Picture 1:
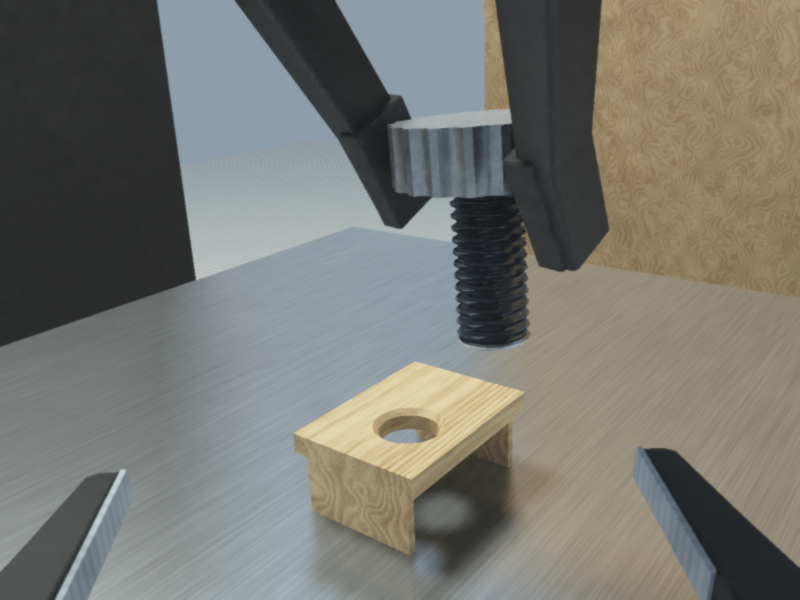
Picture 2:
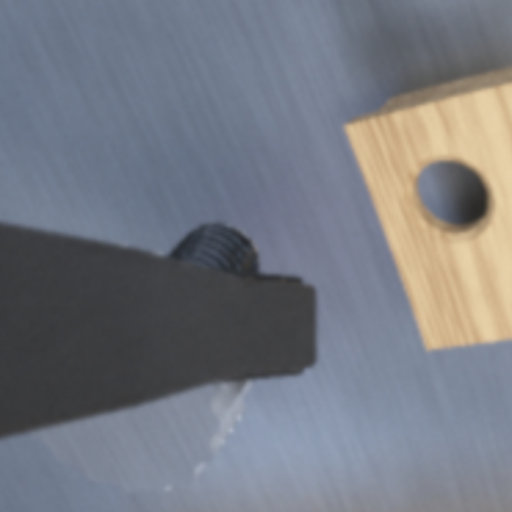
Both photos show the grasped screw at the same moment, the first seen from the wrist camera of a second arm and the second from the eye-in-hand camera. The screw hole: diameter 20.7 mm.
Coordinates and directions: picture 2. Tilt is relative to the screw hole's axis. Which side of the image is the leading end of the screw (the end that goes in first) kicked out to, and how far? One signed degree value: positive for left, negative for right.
3°
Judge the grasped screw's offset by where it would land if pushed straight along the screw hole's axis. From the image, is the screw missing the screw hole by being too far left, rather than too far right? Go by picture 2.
Yes
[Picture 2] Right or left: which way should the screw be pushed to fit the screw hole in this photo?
It should be pushed to the right.
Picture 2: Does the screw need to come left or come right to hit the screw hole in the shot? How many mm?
Right, 42 mm
